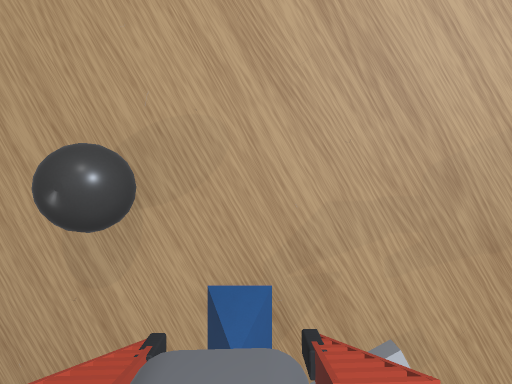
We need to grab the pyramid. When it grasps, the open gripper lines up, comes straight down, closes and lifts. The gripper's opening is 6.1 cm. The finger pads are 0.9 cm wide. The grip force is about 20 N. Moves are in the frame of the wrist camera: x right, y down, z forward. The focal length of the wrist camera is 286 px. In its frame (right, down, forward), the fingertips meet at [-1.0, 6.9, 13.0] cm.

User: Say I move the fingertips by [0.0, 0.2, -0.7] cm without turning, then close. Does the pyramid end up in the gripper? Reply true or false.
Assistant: false
